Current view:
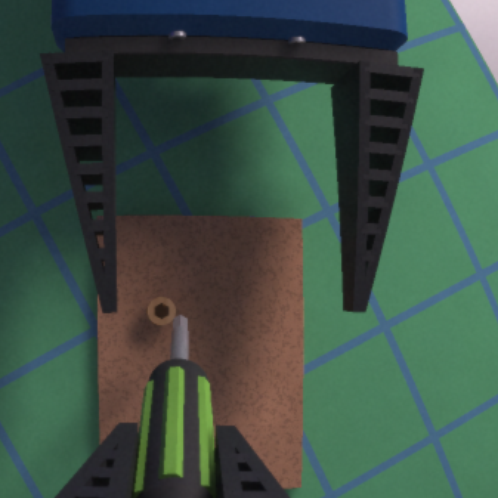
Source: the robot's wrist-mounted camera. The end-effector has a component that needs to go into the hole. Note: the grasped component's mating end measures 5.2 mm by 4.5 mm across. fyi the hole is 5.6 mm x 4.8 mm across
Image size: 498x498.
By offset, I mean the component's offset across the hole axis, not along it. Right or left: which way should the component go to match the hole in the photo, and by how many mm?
Left, 5.2 mm
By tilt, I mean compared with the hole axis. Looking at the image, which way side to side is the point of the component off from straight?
Right
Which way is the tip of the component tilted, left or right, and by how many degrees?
Right, 5.5 degrees
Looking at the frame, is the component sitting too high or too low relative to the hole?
Too low
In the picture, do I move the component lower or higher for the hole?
Move it higher in the picture.
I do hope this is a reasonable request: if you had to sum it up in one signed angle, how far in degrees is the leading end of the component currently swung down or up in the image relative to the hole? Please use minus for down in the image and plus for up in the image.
+22.0°
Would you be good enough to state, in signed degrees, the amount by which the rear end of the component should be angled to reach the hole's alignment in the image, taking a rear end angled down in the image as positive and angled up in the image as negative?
-22.0°
